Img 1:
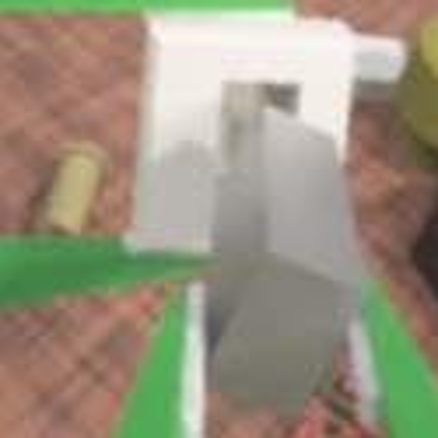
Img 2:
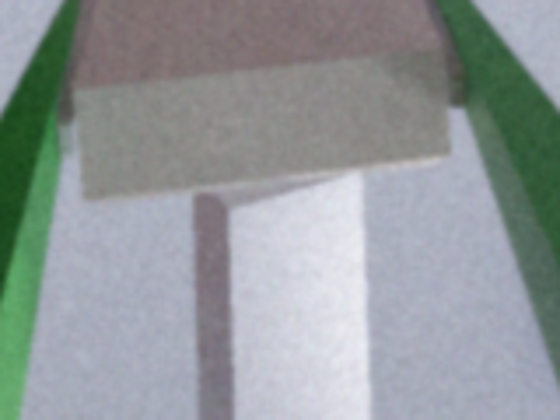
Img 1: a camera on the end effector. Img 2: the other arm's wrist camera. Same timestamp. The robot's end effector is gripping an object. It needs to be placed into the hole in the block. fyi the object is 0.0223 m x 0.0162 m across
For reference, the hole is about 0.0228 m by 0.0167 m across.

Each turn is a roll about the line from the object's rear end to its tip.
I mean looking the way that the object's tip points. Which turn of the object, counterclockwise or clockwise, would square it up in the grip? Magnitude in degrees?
31° counterclockwise
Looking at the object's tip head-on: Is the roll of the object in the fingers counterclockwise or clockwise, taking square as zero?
Counterclockwise
